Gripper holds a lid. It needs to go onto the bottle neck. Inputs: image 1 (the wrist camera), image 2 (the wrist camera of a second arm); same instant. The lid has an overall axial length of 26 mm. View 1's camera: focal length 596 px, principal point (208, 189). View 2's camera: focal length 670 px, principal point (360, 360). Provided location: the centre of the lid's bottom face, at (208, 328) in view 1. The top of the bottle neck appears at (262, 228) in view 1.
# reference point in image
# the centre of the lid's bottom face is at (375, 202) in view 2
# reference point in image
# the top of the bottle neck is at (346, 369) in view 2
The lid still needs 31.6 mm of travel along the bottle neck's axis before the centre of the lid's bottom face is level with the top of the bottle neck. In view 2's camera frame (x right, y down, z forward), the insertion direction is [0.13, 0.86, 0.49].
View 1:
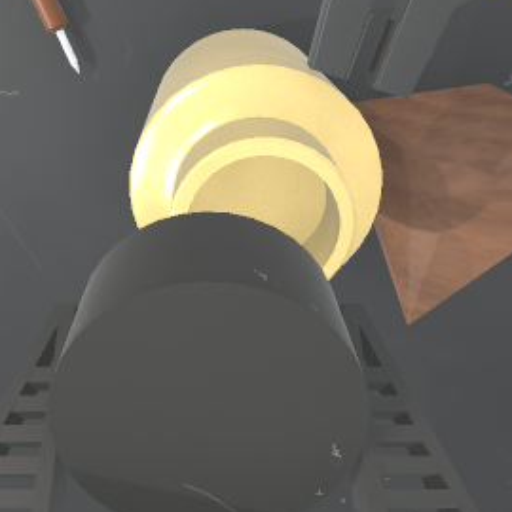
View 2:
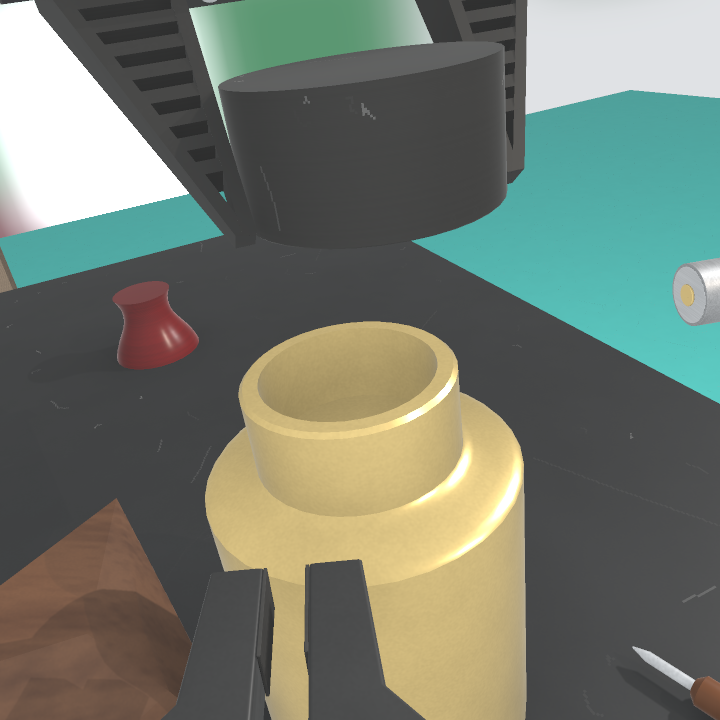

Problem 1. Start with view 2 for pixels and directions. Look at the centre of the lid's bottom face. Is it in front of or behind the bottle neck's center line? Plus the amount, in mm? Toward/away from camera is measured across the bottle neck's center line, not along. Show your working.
View 2: leading end at (375, 202), bottle neck at (346, 369)
View 1: leading end at (208, 328), bottle neck at (262, 228)
Let g be the gap along the axis, d the offset away from view 2's camera, and s the offset to the right in view 2
s ≈ 10.8 mm
In view 2 it looks 32.8 mm out along the axis: 0.87 g + 0.5 d - 0.02 s = 32.8
In view 1 it looks 18.0 mm out along the axis: 0.43 g + 0.79 d - 0.43 s = 18.0
Solving: g = 31.3 mm, d = 11.7 mm
So: behind, 11.7 mm

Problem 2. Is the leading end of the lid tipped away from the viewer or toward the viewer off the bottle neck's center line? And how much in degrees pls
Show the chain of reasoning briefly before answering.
If it were straight, the lid would be seen about 74° from end-on
It's seen about 74° from end-on
Its back end leans 74 - 74 = 0°
So: 0 deg

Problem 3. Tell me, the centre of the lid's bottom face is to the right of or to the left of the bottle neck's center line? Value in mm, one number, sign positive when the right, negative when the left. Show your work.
Leading end at (375, 202), bottle neck at (346, 369)
Gap along the axis ≈ 31.6 mm
Pushed straight on, it lands at (391, 338)
Its miss has a component of 48.8 px to the right
Scale that way ≈ 4.54 px/mm
Offset = 48.8 / 4.54 = 10.7 mm
So: +10.7
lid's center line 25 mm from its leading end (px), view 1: (208, 416)
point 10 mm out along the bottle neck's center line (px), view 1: (266, 246)
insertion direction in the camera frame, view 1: [0.00, -0.37, 0.93]
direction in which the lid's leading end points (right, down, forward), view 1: [0.00, -0.37, 0.93]
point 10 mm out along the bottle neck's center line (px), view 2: (340, 328)
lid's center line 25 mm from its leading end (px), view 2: (360, 71)
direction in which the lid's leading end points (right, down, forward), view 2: [0.13, 0.86, 0.49]
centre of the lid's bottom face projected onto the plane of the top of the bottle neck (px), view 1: (208, 256)
